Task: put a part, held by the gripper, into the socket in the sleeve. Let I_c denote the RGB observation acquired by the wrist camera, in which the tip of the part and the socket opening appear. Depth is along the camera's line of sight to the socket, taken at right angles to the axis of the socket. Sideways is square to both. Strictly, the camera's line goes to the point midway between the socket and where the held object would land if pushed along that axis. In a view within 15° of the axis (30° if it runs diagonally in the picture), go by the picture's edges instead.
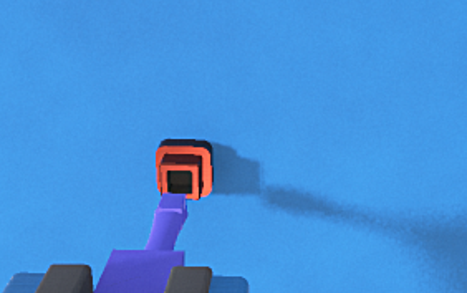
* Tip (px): (175, 203)
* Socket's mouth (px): (179, 182)
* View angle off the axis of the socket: 24°
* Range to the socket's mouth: 22.8 cm
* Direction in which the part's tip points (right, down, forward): [-0.08, -0.44, 0.90]
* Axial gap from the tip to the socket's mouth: 6.6 mm
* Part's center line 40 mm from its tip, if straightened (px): (146, 284)
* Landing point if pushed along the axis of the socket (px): (178, 192)
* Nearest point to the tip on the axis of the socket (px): (176, 192)
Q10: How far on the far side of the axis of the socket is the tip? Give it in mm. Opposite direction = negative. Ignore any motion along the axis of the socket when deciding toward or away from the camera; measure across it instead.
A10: 2.8
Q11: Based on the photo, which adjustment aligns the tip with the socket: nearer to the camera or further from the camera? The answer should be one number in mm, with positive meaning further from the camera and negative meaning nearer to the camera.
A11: -2.8
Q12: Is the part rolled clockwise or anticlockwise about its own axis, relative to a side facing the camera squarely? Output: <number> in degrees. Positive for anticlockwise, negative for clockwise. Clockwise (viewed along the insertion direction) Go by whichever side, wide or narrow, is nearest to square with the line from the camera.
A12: 19
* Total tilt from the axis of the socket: 0°
